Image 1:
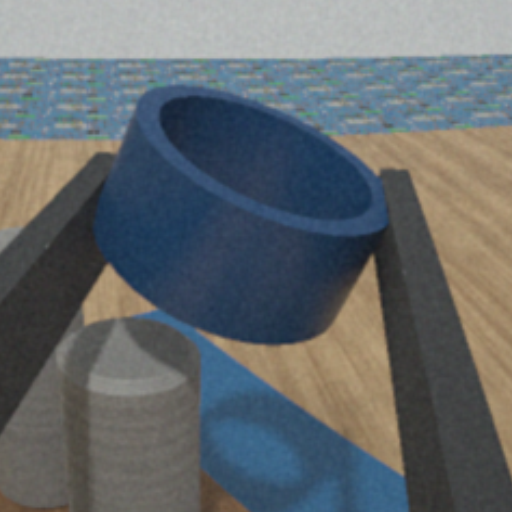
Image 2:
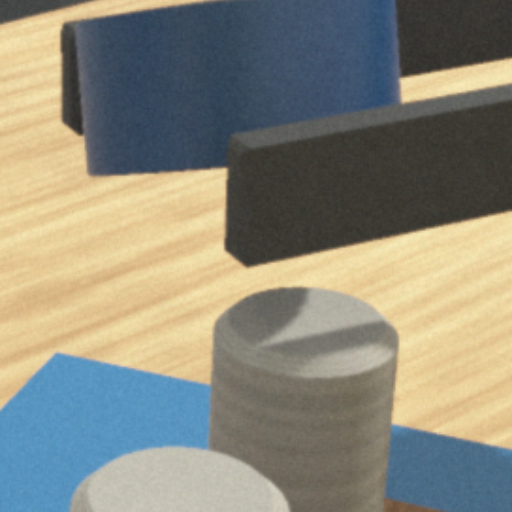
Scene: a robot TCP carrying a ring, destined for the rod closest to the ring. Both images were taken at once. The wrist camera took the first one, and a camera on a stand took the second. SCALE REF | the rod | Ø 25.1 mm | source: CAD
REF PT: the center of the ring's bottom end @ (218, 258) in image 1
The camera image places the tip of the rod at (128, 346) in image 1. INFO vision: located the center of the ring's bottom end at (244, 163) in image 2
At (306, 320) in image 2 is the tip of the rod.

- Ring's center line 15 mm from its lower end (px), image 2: (236, 52)
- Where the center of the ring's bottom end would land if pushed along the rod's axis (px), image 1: (216, 348)
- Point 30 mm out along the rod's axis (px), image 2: (321, 110)
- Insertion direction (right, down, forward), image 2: [0.01, 0.89, 0.45]

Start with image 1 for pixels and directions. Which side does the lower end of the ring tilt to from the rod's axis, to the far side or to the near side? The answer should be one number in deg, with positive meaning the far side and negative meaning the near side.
+8

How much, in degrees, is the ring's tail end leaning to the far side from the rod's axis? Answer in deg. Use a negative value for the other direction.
-8
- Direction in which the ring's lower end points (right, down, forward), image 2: [0.08, 0.99, 0.10]
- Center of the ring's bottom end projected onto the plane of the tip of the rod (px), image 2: (238, 279)
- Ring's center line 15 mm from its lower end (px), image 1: (253, 183)
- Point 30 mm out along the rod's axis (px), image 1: (125, 186)

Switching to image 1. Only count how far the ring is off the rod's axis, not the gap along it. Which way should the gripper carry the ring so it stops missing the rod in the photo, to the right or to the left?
It should carry it to the left.

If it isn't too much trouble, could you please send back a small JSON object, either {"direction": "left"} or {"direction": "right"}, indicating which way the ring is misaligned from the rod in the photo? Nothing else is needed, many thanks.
{"direction": "right"}

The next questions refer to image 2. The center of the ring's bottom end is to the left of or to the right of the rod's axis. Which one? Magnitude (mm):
Left, 9.7 mm

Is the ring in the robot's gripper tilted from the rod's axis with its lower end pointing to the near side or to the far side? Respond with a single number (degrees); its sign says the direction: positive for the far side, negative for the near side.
-20

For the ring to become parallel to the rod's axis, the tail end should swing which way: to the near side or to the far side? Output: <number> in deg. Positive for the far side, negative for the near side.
-20

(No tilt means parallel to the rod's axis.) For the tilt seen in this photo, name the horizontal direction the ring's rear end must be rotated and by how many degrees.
Right, 7°
